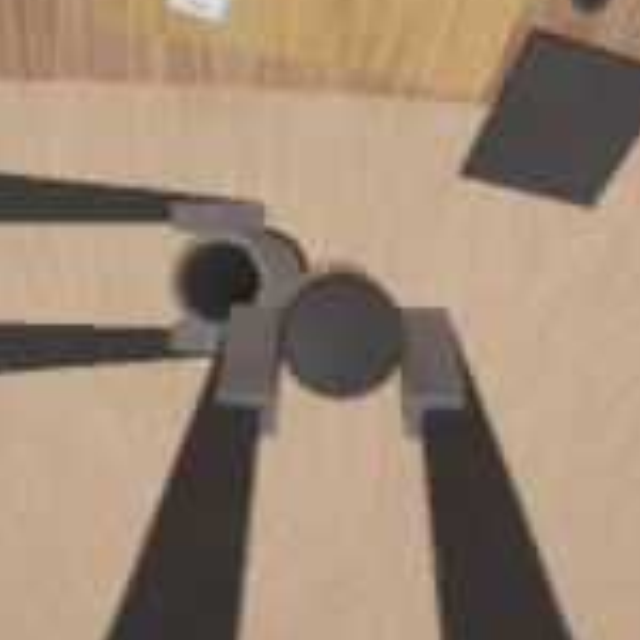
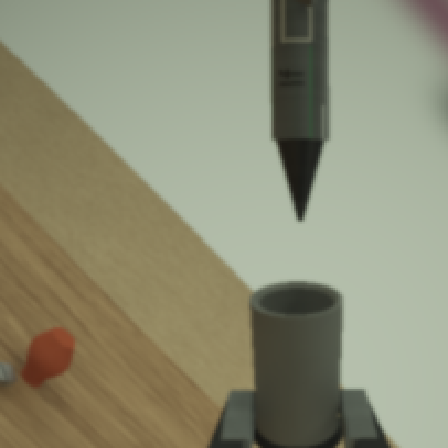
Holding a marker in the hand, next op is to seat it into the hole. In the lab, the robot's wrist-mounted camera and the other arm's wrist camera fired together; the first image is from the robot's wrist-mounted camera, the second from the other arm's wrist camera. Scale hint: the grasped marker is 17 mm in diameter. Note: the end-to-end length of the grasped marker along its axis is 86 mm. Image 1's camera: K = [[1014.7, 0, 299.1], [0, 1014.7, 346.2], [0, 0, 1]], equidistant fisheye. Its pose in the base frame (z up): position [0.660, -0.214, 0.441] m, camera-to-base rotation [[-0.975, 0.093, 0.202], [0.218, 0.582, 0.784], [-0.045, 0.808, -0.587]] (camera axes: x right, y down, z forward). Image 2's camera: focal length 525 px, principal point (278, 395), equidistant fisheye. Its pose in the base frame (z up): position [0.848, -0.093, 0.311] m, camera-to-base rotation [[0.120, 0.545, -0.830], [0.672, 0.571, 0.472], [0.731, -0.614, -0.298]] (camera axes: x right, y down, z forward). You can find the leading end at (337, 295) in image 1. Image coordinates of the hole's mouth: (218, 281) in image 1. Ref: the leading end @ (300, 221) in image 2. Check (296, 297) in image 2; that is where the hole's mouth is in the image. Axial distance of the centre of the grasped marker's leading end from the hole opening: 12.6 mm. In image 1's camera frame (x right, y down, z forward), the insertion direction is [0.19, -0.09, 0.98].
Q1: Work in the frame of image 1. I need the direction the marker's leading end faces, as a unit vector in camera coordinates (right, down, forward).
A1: [0.03, -0.11, 0.99]
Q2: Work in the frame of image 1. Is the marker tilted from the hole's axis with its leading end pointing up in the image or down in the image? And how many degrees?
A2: Up, 1°
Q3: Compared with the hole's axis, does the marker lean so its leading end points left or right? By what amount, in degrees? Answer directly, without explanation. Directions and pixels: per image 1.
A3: Left, 9°
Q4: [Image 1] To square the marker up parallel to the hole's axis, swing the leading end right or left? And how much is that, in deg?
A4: Right, 9°
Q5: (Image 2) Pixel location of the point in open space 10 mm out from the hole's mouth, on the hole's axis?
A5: (296, 261)
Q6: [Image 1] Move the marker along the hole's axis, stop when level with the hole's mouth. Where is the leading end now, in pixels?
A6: (345, 293)
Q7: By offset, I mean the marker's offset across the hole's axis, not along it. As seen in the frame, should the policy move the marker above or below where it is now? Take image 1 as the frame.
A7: Above
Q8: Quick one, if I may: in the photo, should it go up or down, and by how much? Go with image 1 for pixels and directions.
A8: Up, 2.5 mm
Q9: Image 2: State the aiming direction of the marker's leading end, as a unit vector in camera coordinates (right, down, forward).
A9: [0.01, 0.91, 0.41]
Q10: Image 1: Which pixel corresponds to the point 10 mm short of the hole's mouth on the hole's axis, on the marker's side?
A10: (206, 282)
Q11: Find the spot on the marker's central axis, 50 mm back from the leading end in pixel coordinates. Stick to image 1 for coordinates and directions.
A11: (339, 315)
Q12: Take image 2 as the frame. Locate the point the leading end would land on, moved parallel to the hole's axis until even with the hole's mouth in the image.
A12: (300, 260)
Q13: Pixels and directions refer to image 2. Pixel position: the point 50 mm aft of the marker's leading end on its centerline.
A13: (299, 59)
